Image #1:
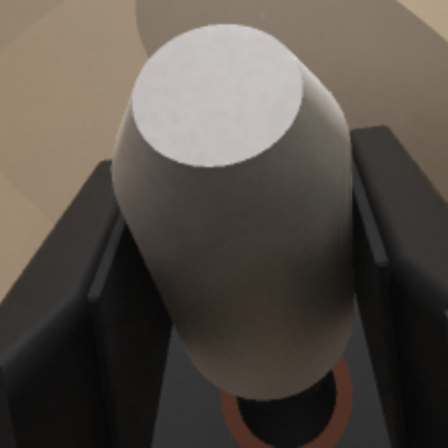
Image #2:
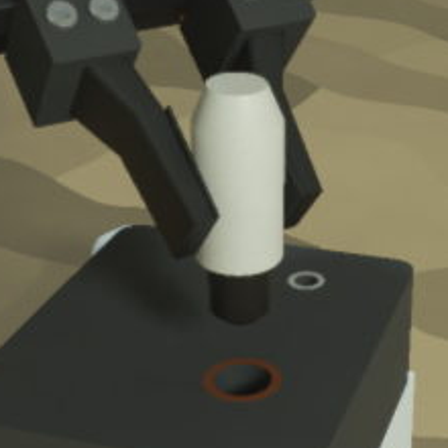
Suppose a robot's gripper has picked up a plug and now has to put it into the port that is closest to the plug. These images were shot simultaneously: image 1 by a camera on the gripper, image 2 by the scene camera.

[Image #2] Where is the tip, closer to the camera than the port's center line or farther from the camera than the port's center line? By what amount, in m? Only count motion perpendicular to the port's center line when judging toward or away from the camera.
0.0000 m
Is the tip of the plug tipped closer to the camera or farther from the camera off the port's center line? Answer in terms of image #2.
Farther
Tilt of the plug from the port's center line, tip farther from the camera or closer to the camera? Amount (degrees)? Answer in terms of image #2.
Farther, 3°
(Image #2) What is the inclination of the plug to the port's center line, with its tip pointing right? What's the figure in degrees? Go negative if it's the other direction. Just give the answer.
-1
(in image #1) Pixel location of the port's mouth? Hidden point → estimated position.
(286, 390)
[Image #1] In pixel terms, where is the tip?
(276, 353)
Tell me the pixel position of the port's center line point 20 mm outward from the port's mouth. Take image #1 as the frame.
(273, 341)
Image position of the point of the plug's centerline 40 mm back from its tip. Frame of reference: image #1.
(232, 159)
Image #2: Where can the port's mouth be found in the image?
(242, 379)
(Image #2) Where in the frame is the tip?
(239, 313)
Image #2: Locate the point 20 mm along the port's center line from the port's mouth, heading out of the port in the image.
(239, 295)
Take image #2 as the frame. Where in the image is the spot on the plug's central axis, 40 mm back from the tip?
(237, 128)
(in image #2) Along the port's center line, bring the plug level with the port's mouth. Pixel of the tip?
(242, 379)
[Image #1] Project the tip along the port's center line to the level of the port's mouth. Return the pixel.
(286, 390)
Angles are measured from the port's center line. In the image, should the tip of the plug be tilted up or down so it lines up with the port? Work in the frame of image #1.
up
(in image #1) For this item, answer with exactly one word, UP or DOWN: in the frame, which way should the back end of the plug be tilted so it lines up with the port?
DOWN
